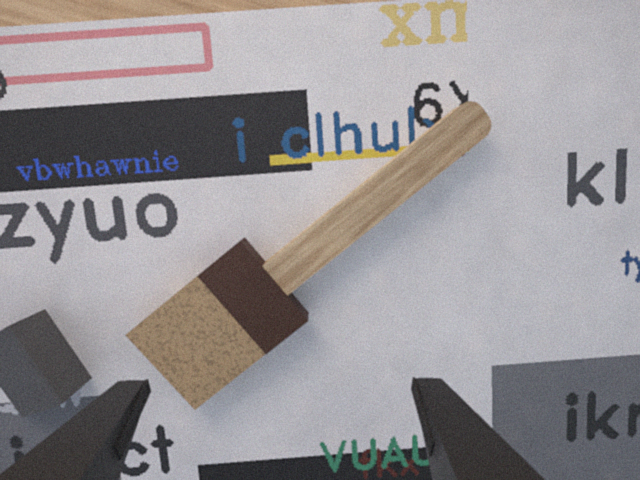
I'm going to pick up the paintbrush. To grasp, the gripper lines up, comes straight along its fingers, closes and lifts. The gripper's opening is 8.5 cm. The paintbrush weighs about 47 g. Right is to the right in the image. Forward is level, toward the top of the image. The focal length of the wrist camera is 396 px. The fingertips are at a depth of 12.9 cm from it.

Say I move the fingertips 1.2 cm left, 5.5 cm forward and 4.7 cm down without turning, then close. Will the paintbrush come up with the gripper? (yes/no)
no

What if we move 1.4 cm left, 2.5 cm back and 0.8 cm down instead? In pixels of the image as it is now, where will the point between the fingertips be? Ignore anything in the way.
(245, 439)

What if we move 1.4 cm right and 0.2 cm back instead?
(324, 389)

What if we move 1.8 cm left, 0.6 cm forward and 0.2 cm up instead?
(224, 368)
